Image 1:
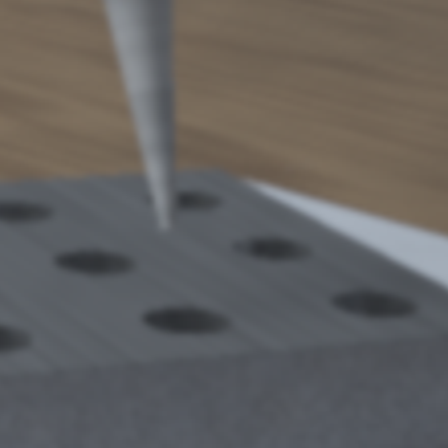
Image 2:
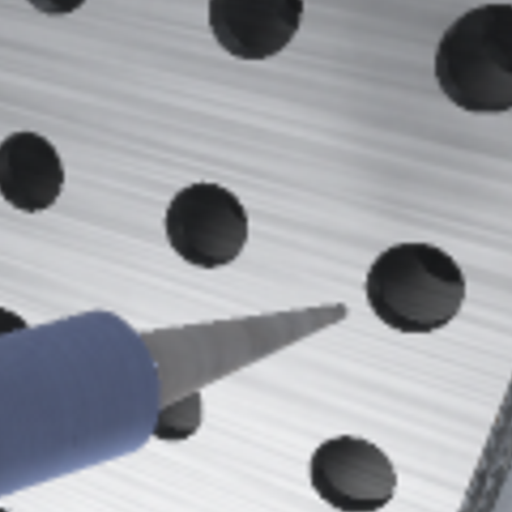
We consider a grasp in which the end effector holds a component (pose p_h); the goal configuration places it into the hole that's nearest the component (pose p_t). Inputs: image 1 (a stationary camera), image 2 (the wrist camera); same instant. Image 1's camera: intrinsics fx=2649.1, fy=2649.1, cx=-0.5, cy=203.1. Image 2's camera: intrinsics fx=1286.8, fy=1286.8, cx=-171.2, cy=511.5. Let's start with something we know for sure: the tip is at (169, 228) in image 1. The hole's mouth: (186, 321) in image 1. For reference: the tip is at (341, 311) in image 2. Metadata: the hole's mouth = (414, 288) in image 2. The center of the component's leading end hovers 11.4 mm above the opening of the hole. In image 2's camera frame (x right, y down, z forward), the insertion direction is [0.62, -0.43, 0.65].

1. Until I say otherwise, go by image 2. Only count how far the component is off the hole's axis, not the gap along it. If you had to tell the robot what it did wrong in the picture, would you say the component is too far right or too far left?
I'd say it's too far left.
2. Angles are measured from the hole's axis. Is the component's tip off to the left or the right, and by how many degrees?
The right, 22°
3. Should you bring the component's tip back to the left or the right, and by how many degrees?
The left, 22°
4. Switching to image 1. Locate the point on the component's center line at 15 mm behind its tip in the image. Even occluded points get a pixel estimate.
(154, 117)
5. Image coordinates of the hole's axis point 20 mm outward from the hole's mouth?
(196, 174)
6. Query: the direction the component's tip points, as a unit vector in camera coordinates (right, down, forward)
[0.13, 0.99, -0.08]
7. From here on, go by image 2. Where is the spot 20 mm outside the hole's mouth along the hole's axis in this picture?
(359, 343)
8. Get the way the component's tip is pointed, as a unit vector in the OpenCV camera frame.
[0.87, -0.28, 0.41]
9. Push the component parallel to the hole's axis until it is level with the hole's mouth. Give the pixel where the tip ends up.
(372, 282)
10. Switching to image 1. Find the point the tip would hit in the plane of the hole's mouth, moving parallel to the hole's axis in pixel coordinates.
(164, 310)
